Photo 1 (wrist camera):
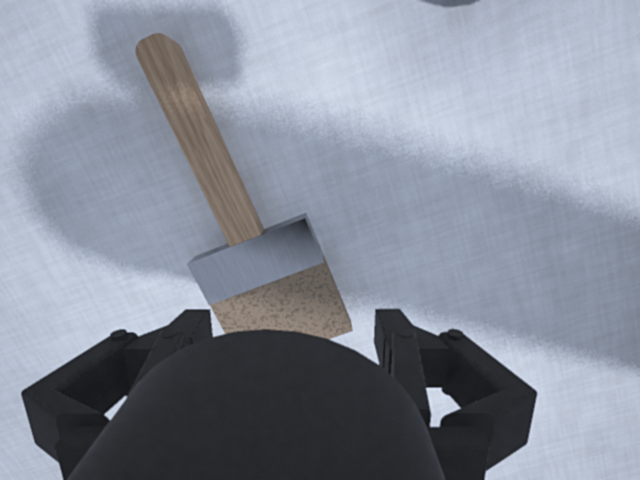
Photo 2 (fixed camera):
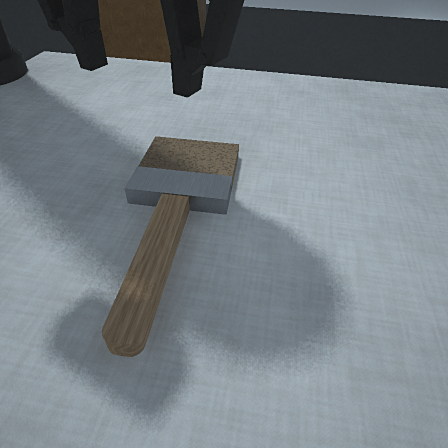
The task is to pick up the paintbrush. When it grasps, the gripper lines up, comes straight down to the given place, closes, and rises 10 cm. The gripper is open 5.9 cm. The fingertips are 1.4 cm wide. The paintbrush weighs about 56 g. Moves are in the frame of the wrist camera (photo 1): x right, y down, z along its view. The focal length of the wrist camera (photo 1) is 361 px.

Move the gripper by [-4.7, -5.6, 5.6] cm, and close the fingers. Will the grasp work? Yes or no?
Yes
